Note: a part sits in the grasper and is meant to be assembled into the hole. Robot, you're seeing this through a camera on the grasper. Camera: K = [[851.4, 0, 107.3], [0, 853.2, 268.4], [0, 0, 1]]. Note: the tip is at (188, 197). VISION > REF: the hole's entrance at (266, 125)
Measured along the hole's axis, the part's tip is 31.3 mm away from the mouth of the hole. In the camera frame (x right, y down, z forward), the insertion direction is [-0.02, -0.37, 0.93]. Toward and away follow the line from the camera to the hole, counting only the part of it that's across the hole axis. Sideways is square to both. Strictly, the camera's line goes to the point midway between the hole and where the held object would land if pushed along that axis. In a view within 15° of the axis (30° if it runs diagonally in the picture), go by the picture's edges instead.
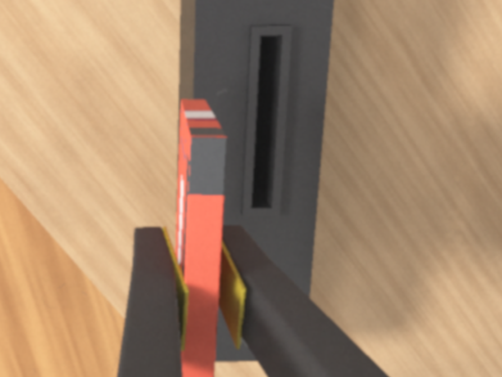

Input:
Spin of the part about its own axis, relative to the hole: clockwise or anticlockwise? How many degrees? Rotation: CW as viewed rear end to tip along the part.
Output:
1° clockwise
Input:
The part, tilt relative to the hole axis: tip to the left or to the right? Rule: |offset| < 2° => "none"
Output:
none
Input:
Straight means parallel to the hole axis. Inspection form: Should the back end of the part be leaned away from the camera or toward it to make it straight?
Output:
The back end should be leaned 7° away from the camera.
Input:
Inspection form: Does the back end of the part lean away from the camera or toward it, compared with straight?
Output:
The back end leans 7° toward the camera.
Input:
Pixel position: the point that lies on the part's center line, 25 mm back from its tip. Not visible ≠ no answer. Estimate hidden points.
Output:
(192, 218)
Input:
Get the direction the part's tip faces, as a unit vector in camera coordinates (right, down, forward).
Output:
[0.06, -0.27, 0.96]
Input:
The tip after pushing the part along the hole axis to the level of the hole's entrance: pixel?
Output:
(177, 166)
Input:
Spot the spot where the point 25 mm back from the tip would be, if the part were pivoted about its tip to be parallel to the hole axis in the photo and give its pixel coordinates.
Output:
(200, 228)
